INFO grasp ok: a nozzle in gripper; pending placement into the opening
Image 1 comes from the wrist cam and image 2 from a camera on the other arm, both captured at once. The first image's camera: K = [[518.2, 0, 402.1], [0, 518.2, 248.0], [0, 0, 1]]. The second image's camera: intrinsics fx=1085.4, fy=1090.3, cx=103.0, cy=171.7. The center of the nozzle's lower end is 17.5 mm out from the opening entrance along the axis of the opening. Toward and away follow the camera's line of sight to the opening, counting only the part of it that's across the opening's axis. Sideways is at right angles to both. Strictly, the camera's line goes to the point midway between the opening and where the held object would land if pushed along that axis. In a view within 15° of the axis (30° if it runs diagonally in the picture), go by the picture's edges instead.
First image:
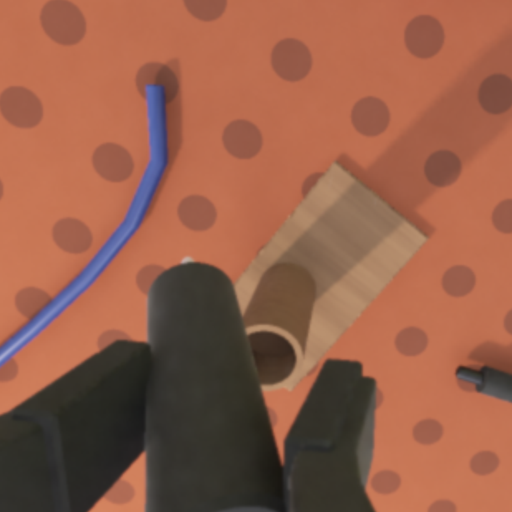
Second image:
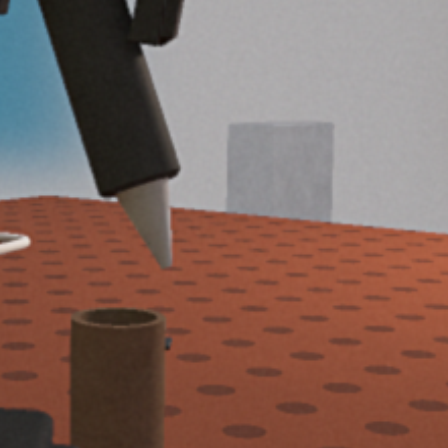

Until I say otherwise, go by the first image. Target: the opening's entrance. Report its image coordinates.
[264, 358]
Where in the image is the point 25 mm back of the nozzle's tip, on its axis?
[195, 320]
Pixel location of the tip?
[187, 261]
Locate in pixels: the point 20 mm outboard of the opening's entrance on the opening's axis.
[251, 400]
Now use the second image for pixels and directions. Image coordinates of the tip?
[167, 267]
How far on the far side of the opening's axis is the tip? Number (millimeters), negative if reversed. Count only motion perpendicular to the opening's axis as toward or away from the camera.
-36.6
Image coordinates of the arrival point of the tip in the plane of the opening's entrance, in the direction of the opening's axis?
[165, 358]
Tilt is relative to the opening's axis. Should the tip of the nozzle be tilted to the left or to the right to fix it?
The tip should be tilted to the left.
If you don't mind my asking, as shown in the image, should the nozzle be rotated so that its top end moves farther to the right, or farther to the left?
Its top end should move 18.4° farther to the right.
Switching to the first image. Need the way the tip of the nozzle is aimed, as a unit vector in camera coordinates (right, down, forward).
[-0.40, -0.42, 0.81]
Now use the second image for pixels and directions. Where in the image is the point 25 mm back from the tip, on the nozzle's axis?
[126, 141]
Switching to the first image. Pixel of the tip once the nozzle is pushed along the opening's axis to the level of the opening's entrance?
[208, 238]
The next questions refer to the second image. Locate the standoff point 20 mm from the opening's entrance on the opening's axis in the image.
[119, 227]
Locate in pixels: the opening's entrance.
[118, 316]
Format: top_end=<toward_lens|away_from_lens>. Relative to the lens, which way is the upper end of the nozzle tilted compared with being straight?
top_end=away_from_lens
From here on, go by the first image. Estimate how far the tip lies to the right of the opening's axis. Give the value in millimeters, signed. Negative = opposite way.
-27.9
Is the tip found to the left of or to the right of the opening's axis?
left
